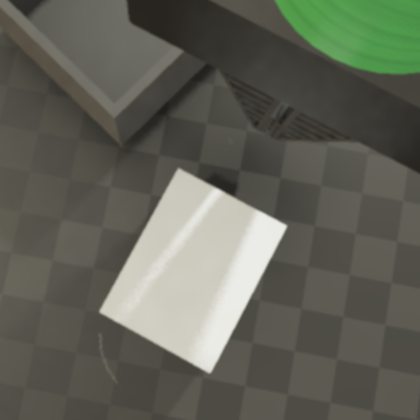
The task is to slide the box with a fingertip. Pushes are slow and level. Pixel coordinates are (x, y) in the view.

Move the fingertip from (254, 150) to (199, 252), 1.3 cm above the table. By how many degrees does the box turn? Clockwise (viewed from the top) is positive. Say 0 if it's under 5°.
0
